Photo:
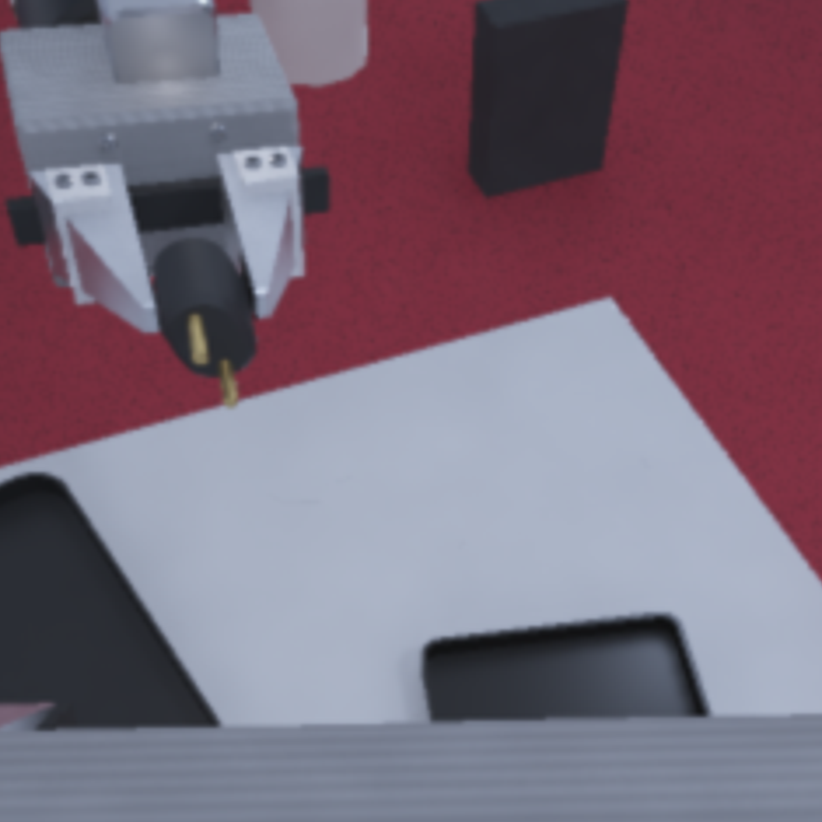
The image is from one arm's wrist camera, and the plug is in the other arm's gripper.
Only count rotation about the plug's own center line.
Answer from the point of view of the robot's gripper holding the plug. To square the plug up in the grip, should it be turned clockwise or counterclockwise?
Counterclockwise
